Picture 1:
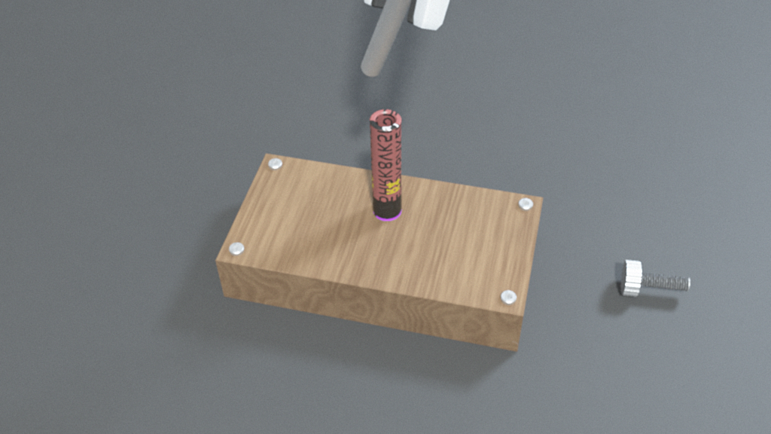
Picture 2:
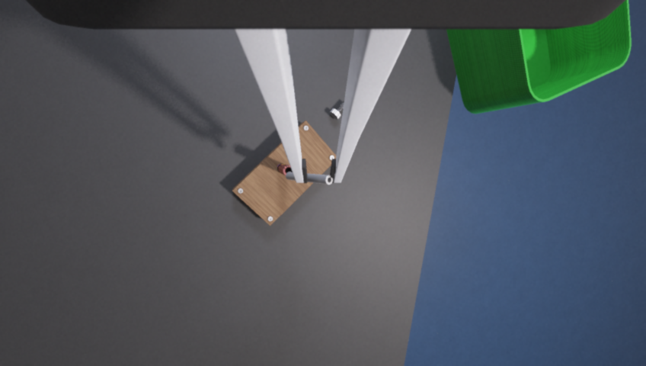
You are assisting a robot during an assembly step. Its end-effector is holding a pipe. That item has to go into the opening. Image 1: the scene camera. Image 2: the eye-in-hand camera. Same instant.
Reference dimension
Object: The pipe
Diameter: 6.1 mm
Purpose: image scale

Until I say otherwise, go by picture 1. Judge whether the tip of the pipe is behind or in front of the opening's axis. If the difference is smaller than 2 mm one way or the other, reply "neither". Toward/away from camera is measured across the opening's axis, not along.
neither

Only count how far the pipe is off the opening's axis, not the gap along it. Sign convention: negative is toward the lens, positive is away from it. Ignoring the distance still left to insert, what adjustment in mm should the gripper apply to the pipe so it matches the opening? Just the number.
-1

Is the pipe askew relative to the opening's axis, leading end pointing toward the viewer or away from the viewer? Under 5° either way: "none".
Away

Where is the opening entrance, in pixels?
(385, 119)

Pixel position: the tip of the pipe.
(371, 67)

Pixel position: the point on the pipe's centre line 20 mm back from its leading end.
(386, 30)

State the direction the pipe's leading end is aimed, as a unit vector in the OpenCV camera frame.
[-0.22, 0.35, 0.91]

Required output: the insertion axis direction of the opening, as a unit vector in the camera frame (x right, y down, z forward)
[0.01, 0.67, 0.74]

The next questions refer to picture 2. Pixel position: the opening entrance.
(288, 170)

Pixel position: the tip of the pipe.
(288, 175)

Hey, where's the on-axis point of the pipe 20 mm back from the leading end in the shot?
(304, 177)

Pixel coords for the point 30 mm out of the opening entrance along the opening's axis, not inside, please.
(295, 173)

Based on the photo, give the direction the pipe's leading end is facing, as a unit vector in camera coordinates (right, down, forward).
[-0.66, -0.09, 0.75]

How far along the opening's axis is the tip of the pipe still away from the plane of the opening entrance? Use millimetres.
19 mm

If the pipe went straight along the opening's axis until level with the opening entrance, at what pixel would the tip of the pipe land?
(285, 174)

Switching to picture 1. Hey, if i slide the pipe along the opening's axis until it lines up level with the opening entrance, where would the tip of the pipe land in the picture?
(372, 116)

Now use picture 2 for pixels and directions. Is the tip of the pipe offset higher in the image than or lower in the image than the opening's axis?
Lower
